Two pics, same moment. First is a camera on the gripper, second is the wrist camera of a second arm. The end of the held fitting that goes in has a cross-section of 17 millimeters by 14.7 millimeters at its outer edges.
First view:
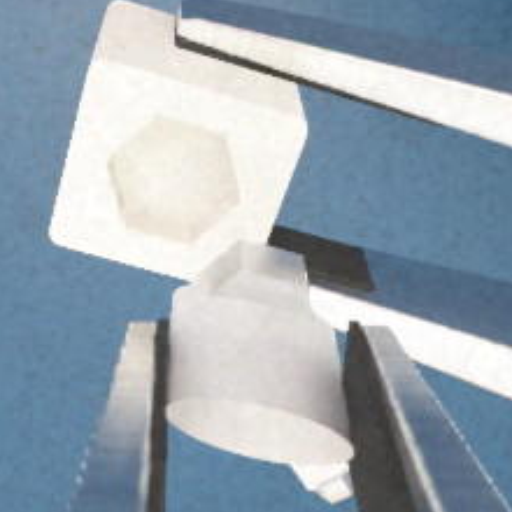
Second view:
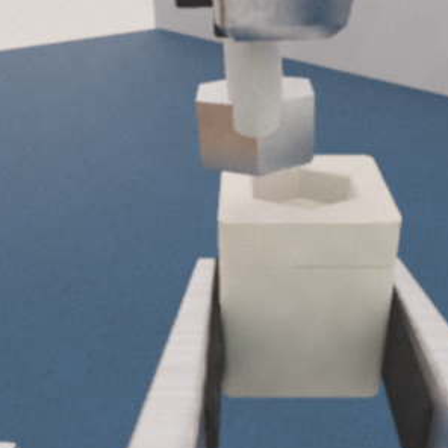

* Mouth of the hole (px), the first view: [174, 183]
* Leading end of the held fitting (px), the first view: [253, 291]
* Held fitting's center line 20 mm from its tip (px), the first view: [257, 378]
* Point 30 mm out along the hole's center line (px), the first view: [168, 289]
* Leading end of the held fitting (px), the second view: [257, 156]
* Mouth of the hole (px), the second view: [303, 185]
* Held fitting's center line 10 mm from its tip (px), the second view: [254, 80]
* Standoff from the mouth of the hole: 9.4 mm
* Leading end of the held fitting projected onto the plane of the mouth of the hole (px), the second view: [256, 219]
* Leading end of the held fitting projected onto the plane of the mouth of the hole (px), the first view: [250, 259]
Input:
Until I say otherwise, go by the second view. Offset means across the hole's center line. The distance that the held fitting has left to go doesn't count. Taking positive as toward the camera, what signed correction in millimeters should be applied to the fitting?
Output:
-13.8 mm
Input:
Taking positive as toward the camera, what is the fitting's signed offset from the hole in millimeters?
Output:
+13.8 mm
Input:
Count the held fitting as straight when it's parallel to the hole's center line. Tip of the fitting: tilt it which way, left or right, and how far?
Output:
3° to the left
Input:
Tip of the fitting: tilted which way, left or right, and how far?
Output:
3° to the right
